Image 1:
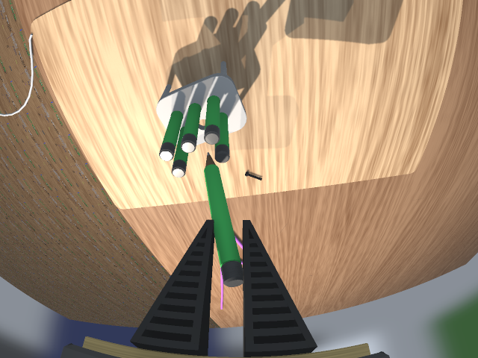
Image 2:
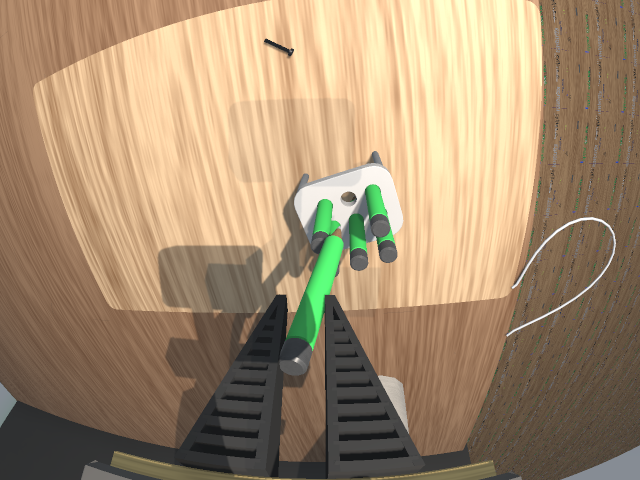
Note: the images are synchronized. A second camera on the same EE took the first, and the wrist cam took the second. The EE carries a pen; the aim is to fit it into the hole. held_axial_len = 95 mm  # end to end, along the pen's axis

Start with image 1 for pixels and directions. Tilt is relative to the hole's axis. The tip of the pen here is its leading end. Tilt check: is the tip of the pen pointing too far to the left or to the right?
left
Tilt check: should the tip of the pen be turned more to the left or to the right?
right
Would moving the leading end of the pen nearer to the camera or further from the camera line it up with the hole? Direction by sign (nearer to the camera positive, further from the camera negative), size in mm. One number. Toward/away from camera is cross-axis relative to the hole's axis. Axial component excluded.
-0.9
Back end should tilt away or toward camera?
away
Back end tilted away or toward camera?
toward
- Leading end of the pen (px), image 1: (208, 152)
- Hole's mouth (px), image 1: (203, 124)
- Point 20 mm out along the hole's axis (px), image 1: (202, 138)
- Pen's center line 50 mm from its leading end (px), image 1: (218, 207)
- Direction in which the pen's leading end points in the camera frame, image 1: [-0.20, -0.67, 0.72]
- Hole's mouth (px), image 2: (348, 199)
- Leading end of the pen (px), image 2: (339, 226)
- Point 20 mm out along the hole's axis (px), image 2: (349, 212)
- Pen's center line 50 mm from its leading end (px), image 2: (320, 282)
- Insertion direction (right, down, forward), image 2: [0.06, -0.49, 0.87]
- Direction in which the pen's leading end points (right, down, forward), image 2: [0.20, -0.49, 0.85]
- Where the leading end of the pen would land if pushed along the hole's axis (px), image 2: (340, 199)
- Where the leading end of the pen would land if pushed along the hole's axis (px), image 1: (209, 124)
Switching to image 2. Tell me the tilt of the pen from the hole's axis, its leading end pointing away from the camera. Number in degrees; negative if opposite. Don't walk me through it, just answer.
-0.1
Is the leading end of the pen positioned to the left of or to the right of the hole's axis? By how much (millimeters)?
Left, 5.2 mm
